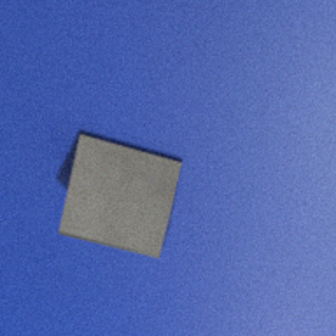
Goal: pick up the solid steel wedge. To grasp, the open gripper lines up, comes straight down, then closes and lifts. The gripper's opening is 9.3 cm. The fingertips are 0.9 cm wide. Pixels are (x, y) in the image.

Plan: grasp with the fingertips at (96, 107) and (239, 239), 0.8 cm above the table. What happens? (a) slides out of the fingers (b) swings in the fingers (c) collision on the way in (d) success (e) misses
a
